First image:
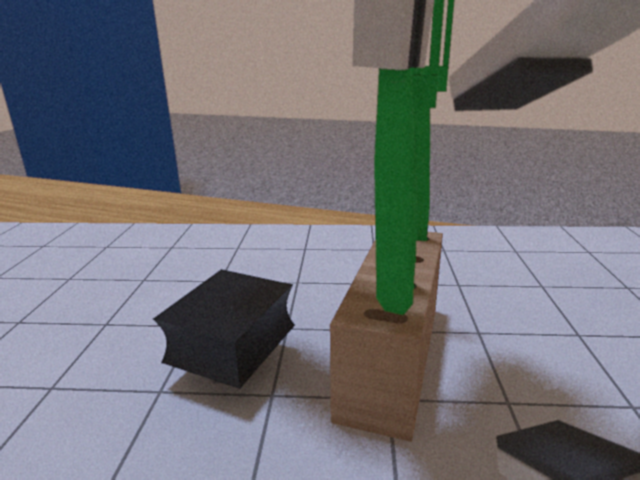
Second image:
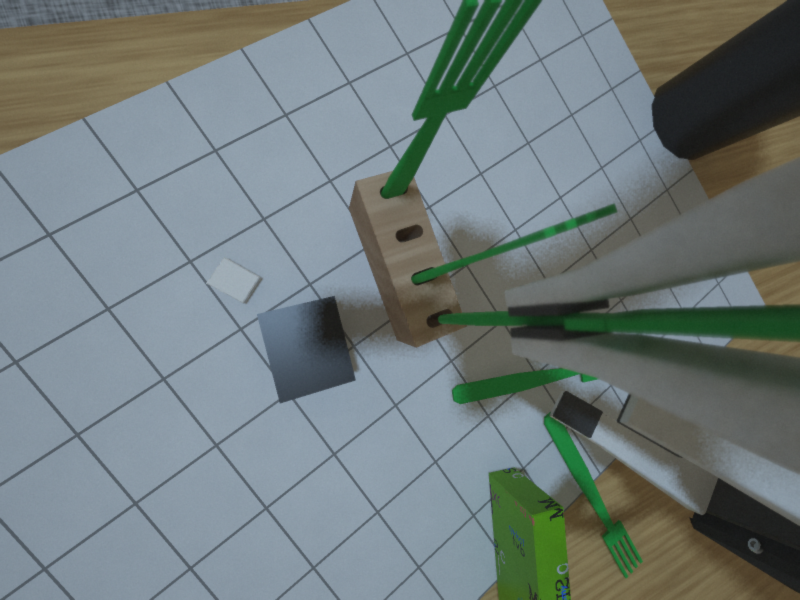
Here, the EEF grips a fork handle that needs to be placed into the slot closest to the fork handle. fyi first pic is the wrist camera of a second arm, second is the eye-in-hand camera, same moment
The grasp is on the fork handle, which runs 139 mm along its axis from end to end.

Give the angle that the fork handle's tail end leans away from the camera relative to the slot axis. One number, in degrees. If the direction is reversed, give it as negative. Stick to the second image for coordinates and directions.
-4
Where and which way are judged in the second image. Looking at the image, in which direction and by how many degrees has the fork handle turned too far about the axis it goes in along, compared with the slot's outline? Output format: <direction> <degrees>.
clockwise 14
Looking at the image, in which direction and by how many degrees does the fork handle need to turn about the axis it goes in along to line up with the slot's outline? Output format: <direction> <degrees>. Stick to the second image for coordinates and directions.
counterclockwise 14
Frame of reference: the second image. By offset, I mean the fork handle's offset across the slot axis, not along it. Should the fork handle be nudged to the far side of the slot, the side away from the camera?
No
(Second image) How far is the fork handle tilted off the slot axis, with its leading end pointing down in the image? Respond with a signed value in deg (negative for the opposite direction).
1
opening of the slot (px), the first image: [385, 315]
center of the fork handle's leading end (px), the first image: [394, 311]
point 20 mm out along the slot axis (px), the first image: [388, 263]
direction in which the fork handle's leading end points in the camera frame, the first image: [0.06, 0.93, 0.36]
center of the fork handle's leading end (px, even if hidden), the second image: [448, 318]
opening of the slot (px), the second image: [439, 318]
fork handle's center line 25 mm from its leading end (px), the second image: [466, 318]
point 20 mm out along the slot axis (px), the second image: [455, 319]
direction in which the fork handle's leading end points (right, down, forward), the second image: [-0.17, 0.05, 0.98]
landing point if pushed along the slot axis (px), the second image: [445, 318]
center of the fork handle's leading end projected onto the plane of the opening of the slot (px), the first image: [394, 319]
